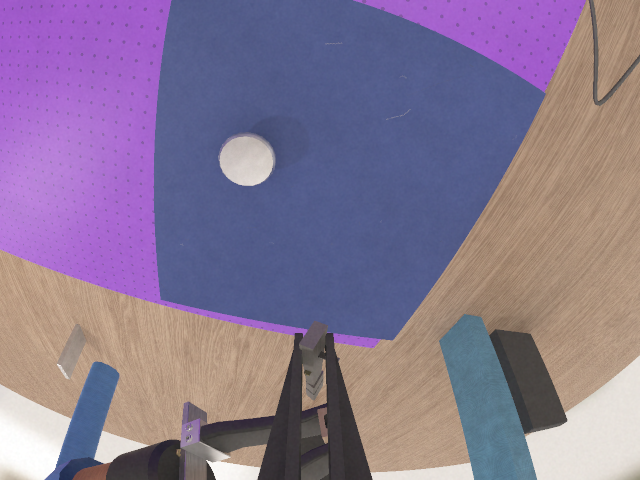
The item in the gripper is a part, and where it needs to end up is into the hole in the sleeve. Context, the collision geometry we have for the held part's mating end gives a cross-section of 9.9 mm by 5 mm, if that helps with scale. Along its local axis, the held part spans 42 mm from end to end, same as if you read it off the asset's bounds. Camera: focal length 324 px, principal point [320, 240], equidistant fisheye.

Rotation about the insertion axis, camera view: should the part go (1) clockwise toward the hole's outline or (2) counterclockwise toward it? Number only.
2

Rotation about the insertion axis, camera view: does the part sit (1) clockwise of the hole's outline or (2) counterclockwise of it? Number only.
1

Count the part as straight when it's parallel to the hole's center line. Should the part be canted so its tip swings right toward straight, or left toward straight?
Right

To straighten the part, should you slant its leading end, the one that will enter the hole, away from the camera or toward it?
toward

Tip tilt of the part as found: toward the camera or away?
As found, the tip is tilted 5° away from the camera.

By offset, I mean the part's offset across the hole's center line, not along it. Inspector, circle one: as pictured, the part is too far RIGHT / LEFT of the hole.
Left

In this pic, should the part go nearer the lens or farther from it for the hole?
Nearer

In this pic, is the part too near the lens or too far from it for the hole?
Too far

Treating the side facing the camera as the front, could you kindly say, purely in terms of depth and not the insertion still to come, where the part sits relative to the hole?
Behind it
